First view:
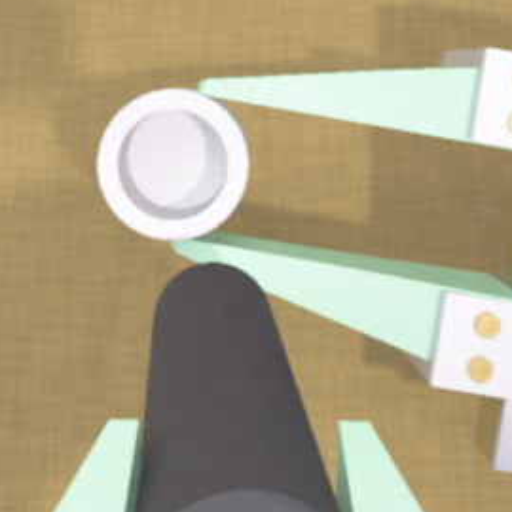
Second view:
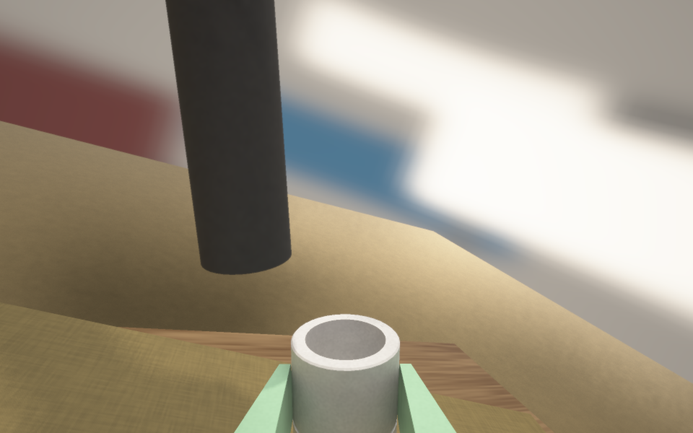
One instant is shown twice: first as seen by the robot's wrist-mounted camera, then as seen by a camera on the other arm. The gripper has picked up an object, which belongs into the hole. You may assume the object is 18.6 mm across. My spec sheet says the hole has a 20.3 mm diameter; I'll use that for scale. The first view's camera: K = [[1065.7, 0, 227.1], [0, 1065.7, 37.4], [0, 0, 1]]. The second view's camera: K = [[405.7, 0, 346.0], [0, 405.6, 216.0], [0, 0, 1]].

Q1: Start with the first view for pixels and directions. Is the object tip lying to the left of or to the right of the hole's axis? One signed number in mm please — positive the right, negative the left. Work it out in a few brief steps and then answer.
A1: Tip at (212, 321), hole at (172, 164)
Gap along the axis ≈ 25.0 mm
Pushed straight in, it lands at (216, 290)
Its miss has a component of 43.6 px to the right
Scale that way ≈ 5.54 px/mm
Offset = 43.6 / 5.54 = 7.9 mm
So: 7.9
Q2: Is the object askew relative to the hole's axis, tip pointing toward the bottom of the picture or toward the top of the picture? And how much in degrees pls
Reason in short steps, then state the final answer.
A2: Tip at (212, 321)
50 mm back along its center line: (226, 441)
If it were straight, that would be at (201, 420)
The difference has a component of 21.0 px toward the bottom of the picture
At about 9.28 px/mm, that's 21.0 / 9.28 = 2.3 mm
Its rear end leans asin(2.3 / 50) = 3° that way, so its tip points toward the top of the picture
So: up, 3°
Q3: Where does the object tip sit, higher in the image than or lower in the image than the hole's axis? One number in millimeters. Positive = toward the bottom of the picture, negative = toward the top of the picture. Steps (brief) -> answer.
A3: Tip at (212, 321), hole at (172, 164)
Gap along the axis ≈ 25.0 mm
Pushed straight in, it lands at (216, 290)
Its miss has a component of 126.0 px toward the bottom of the picture
Scale that way ≈ 5.58 px/mm
Offset = 126.0 / 5.58 = 22.6 mm
So: 22.6
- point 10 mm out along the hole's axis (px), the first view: (169, 169)
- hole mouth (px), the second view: (345, 337)
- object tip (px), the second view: (247, 256)
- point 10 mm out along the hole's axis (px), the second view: (345, 300)
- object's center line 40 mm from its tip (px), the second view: (226, 52)
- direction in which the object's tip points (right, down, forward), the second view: [0.03, 0.96, 0.27]
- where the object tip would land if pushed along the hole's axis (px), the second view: (252, 363)
